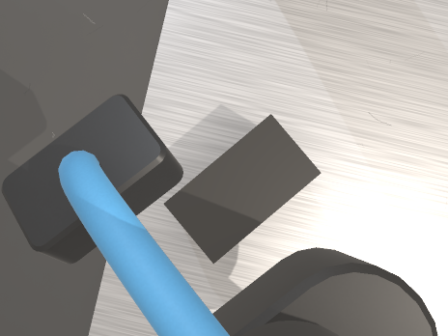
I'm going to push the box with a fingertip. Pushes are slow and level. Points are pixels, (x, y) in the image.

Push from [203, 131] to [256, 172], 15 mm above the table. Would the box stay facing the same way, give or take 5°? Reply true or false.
false
